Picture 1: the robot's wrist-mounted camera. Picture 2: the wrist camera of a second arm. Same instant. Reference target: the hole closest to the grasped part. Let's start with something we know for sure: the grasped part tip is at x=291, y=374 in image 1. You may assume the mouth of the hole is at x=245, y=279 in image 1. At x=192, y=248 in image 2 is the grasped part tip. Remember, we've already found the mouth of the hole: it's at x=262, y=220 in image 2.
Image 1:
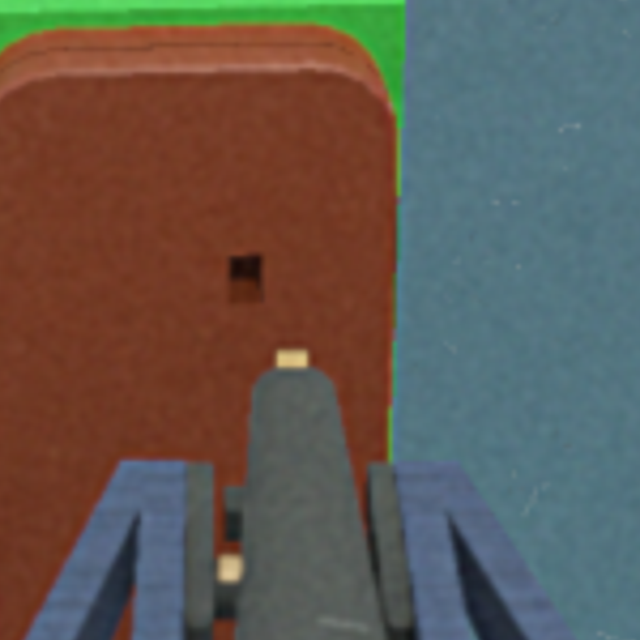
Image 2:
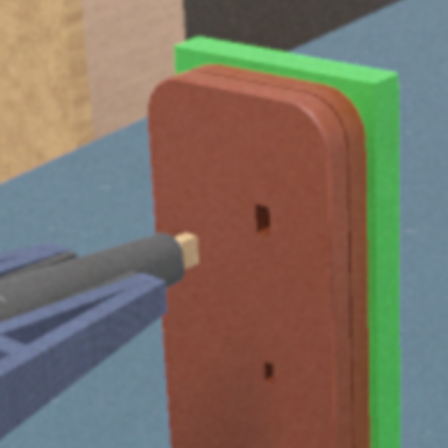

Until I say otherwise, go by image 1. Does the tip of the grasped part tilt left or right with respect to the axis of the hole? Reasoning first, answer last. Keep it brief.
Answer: Tip at x=291, y=374
30 mm back along its center line: x=306, y=614
If it were straight, that would be at x=335, y=615
The difference has a component of 28.4 px left
At about 15.14 px/mm, that's 28.4 / 15.14 = 1.9 mm
Its rear end leans asin(1.9 / 30) = 4° that way, so its tip points right
So: right
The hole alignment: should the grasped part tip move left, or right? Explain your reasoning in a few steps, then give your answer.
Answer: Tip at x=291, y=374, hole at x=245, y=279
Gap along the axis ≈ 19.0 mm
Pushed straight in, it lands at x=270, y=258
Its miss has a component of 27.8 px right
Scale that way ≈ 11.42 px/mm
Offset = 27.8 / 11.42 = 2.4 mm
So: left
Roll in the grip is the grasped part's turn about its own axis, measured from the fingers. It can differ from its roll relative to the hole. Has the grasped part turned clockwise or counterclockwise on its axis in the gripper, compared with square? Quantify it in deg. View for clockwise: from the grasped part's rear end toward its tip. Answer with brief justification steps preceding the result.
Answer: Across its tip, its midline runs from x=277, y=374 to x=305, y=374
Square in the fingers, that would run from x=277, y=374 to x=305, y=374
So it's rolled about 0°
So: 0 deg
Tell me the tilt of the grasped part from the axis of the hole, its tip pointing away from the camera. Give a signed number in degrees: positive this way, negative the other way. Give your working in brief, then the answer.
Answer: If it were straight, the grasped part would be seen about 32° from end-on
It's seen about 31° from end-on
Its rear end leans 32 - 31 = 1° towards the camera, so its tip points away from the camera
So: 1
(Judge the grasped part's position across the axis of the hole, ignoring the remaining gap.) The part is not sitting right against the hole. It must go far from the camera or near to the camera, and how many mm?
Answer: Far from the camera, by 1.6 mm.
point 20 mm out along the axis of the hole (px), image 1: x=265, y=403
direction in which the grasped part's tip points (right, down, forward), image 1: [0.00, -0.33, 0.94]
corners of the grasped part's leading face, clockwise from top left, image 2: x=186, y=232, x=197, y=236, x=198, y=263, x=187, y=259
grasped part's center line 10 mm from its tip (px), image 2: x=143, y=268
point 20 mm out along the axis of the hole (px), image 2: x=177, y=259
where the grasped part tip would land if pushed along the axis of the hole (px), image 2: x=273, y=210
